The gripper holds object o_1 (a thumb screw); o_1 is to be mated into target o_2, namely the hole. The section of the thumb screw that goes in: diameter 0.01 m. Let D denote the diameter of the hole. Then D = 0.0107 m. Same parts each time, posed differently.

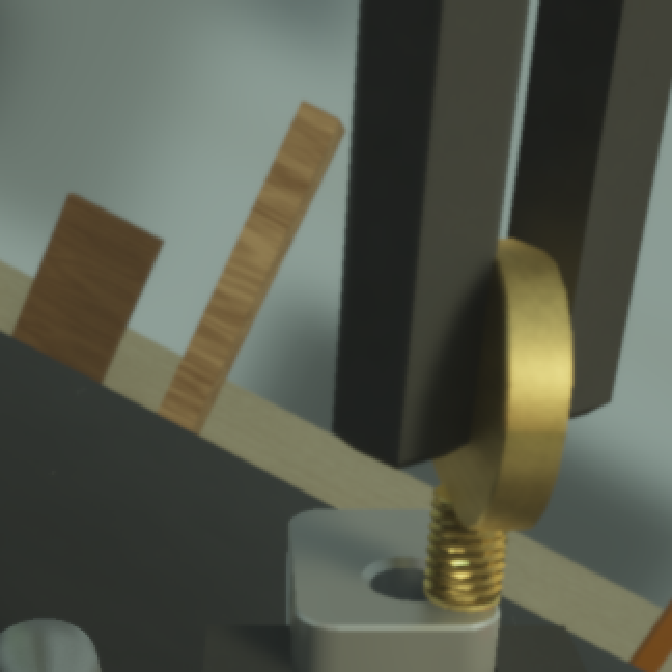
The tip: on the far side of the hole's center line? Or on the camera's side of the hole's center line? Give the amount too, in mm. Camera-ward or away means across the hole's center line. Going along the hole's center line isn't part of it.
camera's side, 4.5 mm
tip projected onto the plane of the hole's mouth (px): [460, 598]

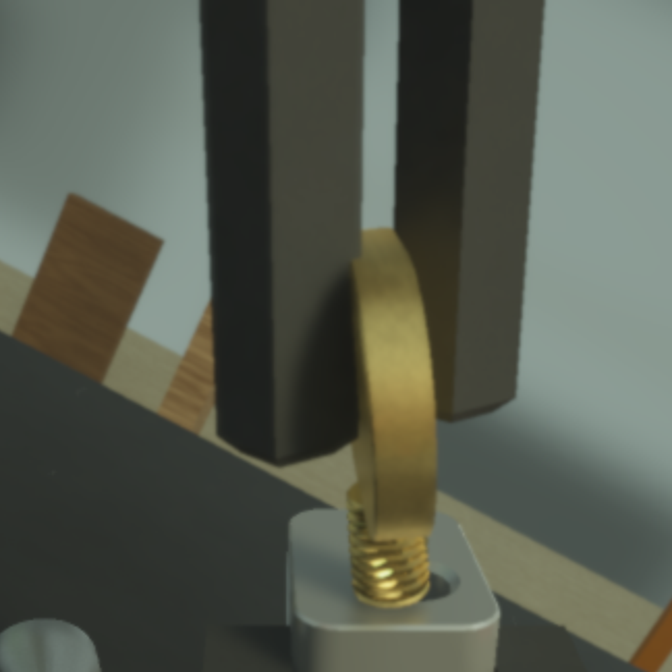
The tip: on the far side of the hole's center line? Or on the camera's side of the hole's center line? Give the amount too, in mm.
camera's side, 5.8 mm
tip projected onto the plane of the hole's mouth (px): [390, 597]

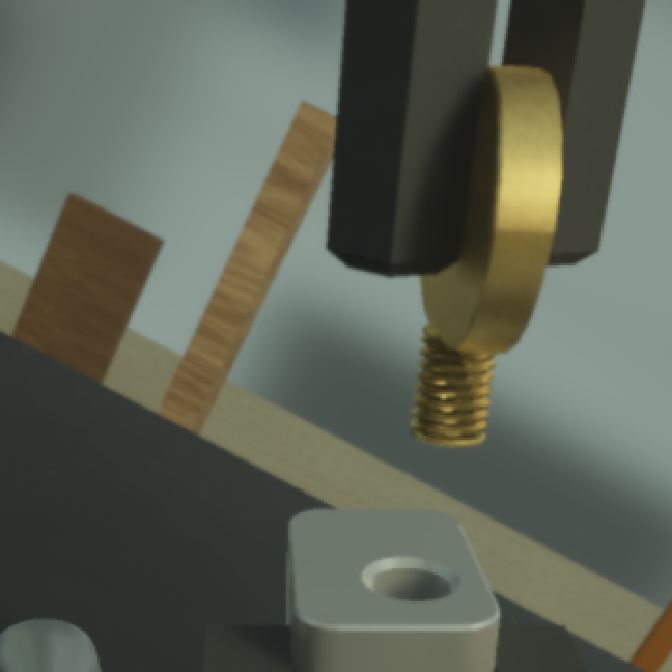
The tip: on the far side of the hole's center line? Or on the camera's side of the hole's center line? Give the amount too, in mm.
far side, 5.4 mm
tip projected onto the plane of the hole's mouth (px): [436, 562]

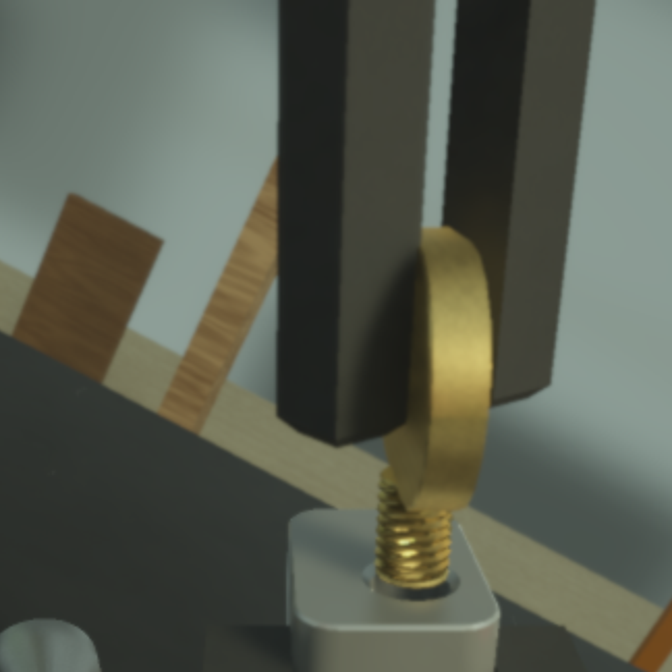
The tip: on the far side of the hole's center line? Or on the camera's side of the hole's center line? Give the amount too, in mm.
0.0 mm
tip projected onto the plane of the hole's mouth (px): [410, 578]

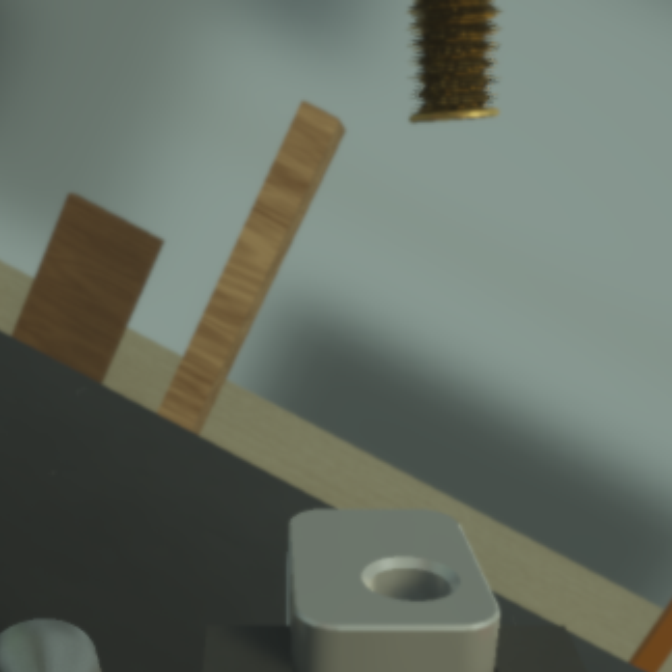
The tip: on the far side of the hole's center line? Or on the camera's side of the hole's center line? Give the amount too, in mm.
camera's side, 3.5 mm
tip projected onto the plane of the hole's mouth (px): [420, 590]

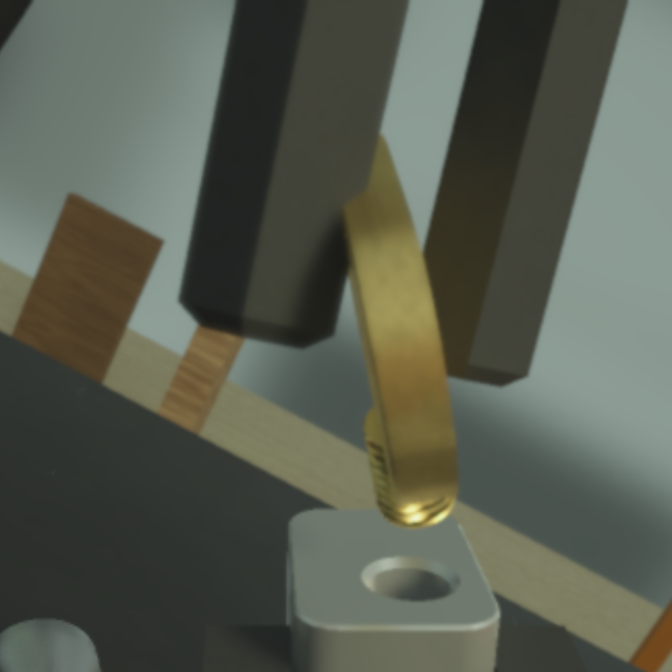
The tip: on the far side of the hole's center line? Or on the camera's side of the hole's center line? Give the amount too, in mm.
camera's side, 2.1 mm
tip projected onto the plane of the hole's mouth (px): [411, 585]

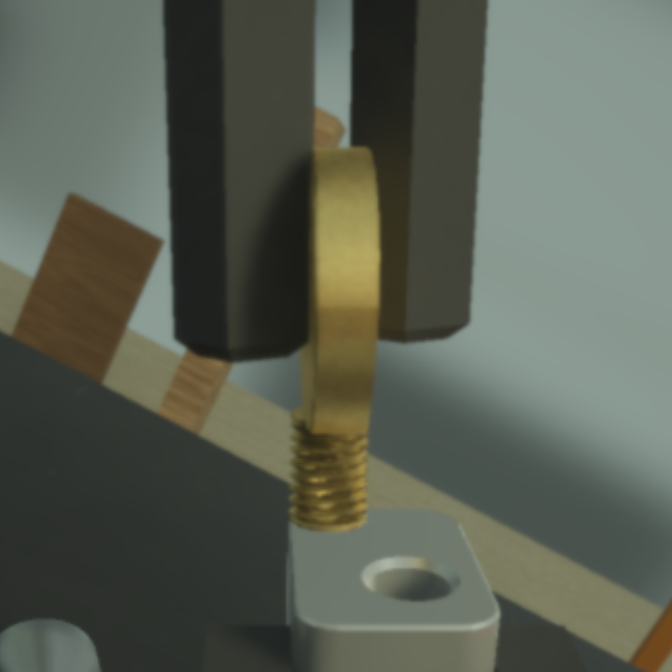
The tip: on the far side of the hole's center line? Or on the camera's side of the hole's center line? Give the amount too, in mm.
camera's side, 5.1 mm
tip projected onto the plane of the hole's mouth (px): [326, 591]

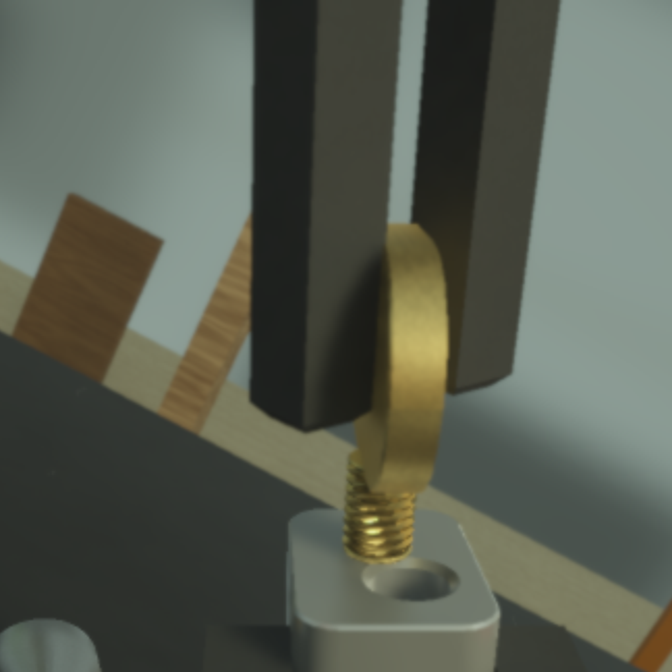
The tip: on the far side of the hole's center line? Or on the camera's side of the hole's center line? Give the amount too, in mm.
far side, 7.6 mm
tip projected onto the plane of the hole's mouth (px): [376, 551]
